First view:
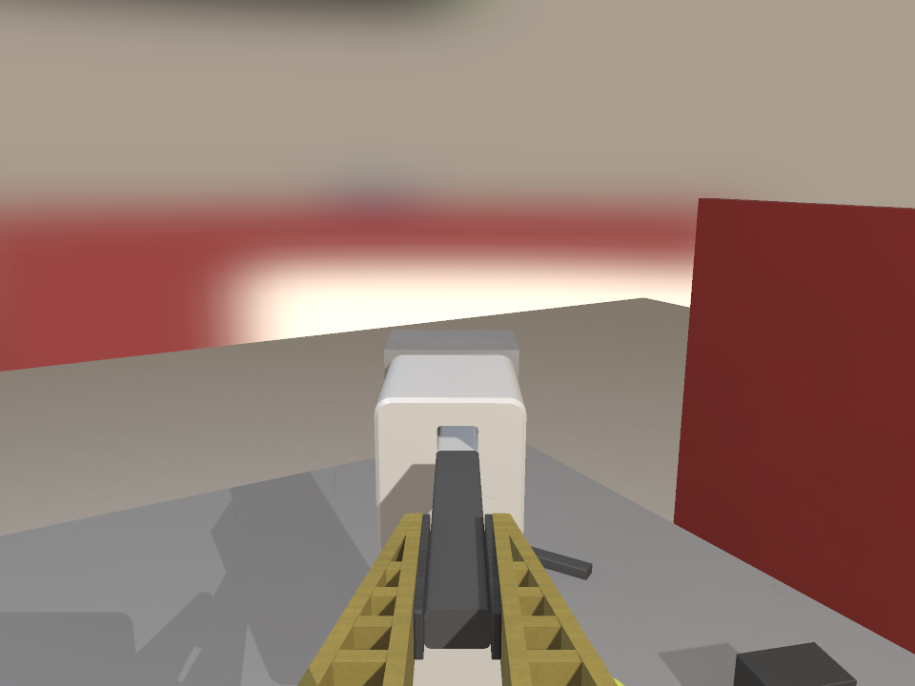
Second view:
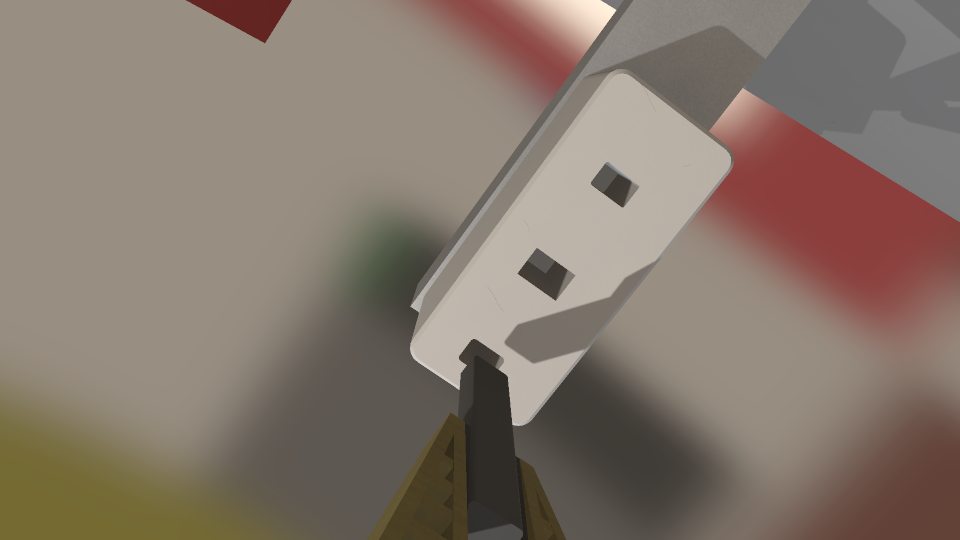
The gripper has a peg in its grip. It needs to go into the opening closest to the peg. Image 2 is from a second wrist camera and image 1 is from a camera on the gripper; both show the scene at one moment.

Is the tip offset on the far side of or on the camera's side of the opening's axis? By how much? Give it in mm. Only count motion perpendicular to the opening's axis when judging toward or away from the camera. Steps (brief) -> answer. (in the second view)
The second view: tip at (484, 376), opening at (481, 359)
The first view: tip at (457, 464), opening at (457, 439)
Let g be the gap along the axis, d the offset away from the second view's camera, and s the offset to the right in the second view
s ≈ 0.6 mm
In the second view it looks 4.0 mm out along the axis: 0.35 g + 0.94 d = 4.0
In the first view it looks 5.7 mm out along the axis: 0.36 g - 0.75 d + 0.55 s = 5.7
Solving: g = 13.4 mm, d = -0.7 mm
=> Camera's side, 0.7 mm
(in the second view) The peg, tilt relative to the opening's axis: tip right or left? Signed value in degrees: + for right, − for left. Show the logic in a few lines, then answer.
Tip at (484, 376)
50 mm back along its center line: (485, 488)
If it were straight, that would be at (485, 488)
The difference has a component of 0.0 px left
At about 5.99 px/mm, that's 0.0 / 5.99 = 0.0 mm
Its tail end leans asin(0.0 / 50) = 0° that way
=> 0
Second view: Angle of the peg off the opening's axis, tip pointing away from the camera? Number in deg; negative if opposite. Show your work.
If it were straight, the peg would be seen about 22° from end-on
It's seen about 22° from end-on
Its tail end leans 22 - 22 = 0°
=> 0
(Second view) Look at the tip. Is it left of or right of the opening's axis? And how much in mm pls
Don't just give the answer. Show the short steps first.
Tip at (484, 376), opening at (481, 359)
Gap along the axis ≈ 13.4 mm
Pushed straight in, it lands at (483, 356)
Its miss has a component of 2.4 px right
Scale that way ≈ 3.97 px/mm
Offset = 2.4 / 3.97 = 0.6 mm
=> Right, 0.6 mm
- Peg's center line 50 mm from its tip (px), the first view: (457, 583)
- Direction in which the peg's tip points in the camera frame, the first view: [0.00, -0.23, 0.97]
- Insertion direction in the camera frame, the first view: [0.00, -0.23, 0.97]
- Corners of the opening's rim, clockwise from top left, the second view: (473, 337), (506, 359), (489, 380), (457, 358)
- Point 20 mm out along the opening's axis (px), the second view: (481, 390)
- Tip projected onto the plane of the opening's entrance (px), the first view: (457, 443)
